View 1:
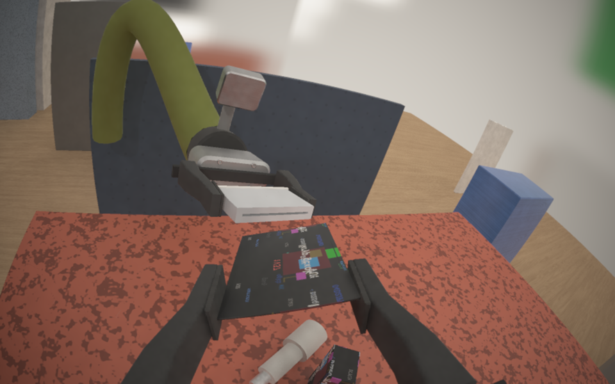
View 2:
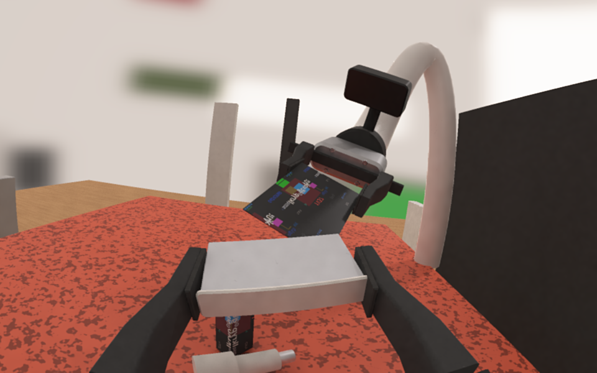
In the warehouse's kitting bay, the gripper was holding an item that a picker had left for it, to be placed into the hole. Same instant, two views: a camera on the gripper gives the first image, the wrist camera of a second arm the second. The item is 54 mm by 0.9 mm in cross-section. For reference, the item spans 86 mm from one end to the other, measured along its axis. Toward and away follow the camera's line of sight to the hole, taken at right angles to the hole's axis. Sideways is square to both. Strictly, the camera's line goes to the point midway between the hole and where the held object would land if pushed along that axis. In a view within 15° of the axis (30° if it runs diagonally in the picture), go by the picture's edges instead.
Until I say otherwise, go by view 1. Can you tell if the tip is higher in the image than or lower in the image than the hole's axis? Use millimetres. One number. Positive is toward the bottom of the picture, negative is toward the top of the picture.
+5.7

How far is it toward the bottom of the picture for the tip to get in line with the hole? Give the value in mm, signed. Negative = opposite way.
-5.7

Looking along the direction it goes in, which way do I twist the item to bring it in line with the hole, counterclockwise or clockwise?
Twist it 21° clockwise.

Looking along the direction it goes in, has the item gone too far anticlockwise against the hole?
Yes

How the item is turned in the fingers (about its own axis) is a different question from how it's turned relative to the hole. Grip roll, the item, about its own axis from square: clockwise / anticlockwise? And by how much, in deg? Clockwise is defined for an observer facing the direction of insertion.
Anticlockwise, 8°

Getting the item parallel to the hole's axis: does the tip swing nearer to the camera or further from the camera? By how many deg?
Nearer, 31°

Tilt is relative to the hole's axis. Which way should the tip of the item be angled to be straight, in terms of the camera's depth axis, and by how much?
Toward the camera, 31°

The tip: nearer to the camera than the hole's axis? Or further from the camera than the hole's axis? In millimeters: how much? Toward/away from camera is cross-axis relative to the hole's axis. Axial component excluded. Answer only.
Nearer, 3.5 mm

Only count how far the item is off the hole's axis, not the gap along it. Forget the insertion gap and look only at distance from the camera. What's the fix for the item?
Move it away from the camera.

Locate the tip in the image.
(284, 230)

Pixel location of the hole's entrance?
(277, 214)

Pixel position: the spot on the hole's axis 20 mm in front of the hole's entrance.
(294, 226)

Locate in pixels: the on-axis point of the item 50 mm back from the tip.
(285, 266)

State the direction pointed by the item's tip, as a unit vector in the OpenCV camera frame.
[-0.10, -0.22, 0.97]

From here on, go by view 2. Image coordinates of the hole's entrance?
(275, 248)

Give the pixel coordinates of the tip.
(282, 234)

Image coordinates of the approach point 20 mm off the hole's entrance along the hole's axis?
(271, 228)

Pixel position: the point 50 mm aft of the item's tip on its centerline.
(315, 197)

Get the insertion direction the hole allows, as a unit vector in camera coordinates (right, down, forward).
[0.19, 0.34, -0.92]

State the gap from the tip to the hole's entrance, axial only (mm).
18.0 mm

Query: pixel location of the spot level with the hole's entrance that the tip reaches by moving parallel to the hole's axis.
(287, 252)

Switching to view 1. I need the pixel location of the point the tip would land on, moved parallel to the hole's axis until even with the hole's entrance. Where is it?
(269, 218)

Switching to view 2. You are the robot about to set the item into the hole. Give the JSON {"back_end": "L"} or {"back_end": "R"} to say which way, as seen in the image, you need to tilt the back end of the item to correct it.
{"back_end": "L"}

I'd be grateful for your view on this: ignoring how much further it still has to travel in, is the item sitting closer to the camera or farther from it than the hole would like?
farther

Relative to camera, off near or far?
Far
